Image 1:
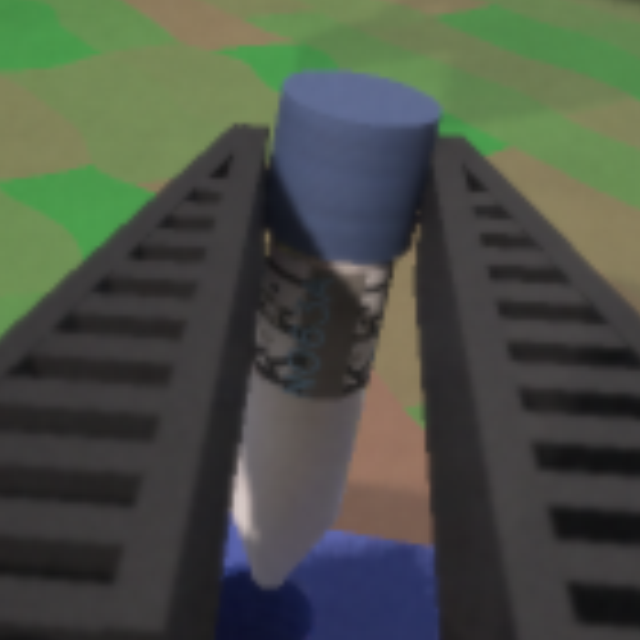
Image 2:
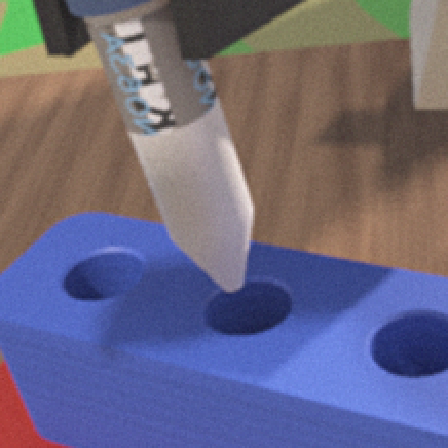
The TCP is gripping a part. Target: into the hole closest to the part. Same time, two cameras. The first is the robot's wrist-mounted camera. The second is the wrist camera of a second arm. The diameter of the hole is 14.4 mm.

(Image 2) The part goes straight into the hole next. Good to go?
Not yet. Swing the part's upper end 7° right and 3° to the near side, pivoting on its leading end. Move the part 1.6 mm right. Then slide it straight in.
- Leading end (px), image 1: [267, 578]
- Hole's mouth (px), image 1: [254, 608]
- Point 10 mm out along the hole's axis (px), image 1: [256, 543]
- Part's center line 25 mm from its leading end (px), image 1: [301, 405]
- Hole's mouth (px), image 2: [247, 304]
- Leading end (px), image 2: [233, 285]
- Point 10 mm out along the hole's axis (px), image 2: [237, 254]
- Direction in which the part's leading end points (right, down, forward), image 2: [0.26, 0.70, 0.67]
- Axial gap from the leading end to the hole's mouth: 4.3 mm
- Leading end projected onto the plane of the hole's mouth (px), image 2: [237, 306]
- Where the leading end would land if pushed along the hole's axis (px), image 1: [266, 606]
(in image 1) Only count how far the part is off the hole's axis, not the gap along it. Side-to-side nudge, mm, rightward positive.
-1.5 mm
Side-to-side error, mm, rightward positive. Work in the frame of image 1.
1.5 mm
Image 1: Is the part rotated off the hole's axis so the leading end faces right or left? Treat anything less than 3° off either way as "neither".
Left
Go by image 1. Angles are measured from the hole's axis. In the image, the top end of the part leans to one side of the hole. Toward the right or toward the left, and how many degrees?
Toward the right, 7°
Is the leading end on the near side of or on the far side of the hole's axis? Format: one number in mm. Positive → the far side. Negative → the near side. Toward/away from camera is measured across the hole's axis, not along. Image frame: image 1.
0.6
